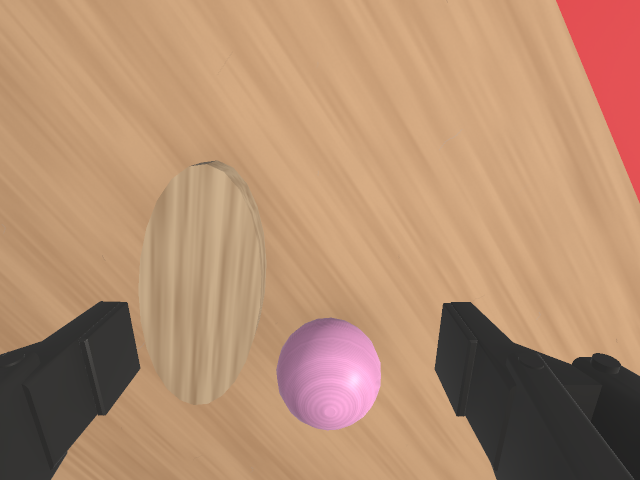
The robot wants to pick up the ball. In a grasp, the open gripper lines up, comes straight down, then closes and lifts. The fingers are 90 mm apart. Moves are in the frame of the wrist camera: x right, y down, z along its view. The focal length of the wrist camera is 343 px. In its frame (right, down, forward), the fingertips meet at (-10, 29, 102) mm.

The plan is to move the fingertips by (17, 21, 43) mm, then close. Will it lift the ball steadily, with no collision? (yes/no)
yes
